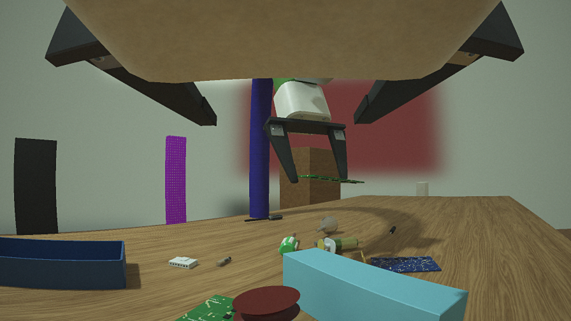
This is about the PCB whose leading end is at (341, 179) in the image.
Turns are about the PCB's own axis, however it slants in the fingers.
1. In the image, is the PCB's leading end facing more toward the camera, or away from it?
toward
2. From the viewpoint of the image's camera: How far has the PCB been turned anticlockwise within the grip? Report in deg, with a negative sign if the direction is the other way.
-7
